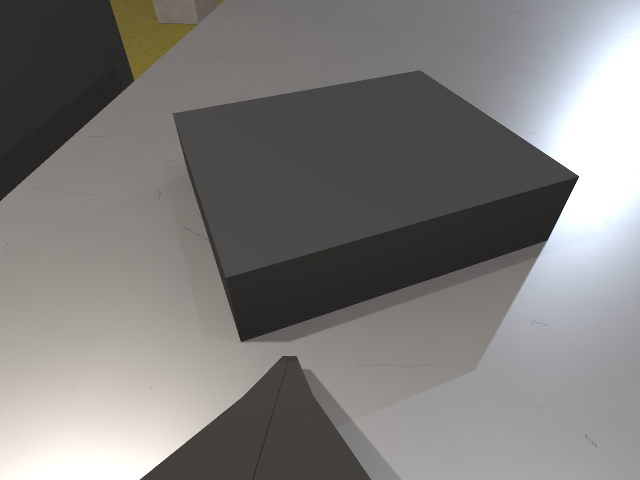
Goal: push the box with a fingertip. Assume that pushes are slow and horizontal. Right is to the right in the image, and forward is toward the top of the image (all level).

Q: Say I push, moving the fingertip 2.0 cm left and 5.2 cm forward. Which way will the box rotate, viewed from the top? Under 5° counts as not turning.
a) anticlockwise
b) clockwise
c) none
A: b

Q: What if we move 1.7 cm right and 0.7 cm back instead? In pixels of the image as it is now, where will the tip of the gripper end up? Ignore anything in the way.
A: [335, 387]

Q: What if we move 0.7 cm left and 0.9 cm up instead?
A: [268, 356]

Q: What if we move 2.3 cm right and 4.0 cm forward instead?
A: [345, 287]
